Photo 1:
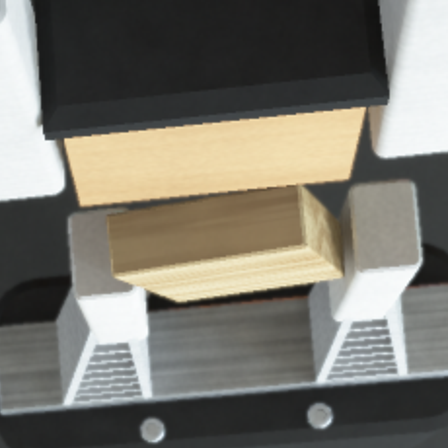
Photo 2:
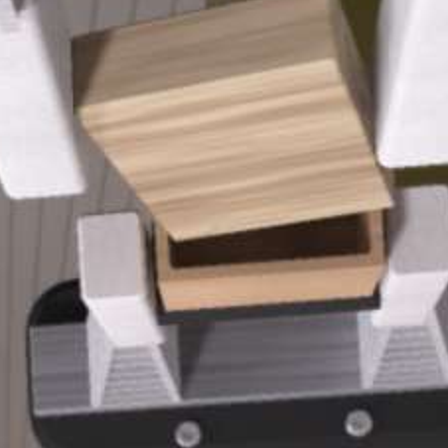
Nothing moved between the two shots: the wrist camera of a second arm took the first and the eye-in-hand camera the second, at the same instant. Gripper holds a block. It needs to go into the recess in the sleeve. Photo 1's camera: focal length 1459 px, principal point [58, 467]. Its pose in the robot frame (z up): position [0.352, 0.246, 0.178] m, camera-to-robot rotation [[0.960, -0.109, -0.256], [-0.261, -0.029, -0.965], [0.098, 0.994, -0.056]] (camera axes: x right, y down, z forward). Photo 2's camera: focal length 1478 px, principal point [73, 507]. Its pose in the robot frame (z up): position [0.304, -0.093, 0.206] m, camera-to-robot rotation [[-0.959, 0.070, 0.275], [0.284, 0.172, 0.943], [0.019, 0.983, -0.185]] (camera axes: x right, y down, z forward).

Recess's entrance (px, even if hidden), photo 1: [208, 140]
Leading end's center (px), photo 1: [203, 230]
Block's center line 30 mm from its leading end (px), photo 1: [252, 259]
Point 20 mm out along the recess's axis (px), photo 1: [209, 205]
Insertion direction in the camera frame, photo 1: [-0.11, -0.18, -0.98]
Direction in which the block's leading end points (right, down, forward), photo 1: [-0.33, 0.01, -0.94]
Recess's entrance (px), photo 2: [267, 228]
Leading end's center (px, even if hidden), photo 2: [280, 191]
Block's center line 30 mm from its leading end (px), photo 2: [208, 66]
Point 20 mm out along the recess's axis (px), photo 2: [270, 187]
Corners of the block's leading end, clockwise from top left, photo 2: [176, 179], [387, 142], [391, 204], [178, 238]
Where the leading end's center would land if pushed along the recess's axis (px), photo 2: [275, 240]
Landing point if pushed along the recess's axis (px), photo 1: [201, 155]

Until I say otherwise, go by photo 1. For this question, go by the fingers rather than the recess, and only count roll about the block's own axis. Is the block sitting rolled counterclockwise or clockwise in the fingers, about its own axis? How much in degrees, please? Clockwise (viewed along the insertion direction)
Clockwise, 1°

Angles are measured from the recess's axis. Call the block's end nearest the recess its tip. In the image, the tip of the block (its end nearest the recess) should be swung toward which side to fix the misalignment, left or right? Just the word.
right

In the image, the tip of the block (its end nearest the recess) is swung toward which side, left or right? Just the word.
left

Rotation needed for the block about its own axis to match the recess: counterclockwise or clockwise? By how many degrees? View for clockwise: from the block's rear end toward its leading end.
0°

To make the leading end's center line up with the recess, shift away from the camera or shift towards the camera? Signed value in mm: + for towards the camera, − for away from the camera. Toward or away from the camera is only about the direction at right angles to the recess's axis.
-1.7

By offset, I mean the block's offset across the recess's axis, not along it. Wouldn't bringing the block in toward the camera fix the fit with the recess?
No

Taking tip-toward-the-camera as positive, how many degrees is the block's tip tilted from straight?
11 degrees

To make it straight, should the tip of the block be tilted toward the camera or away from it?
The tip should be tilted 11° away from the camera.

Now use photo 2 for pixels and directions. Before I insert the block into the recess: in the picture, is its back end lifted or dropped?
Lifted

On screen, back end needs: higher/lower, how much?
Lower, 9°
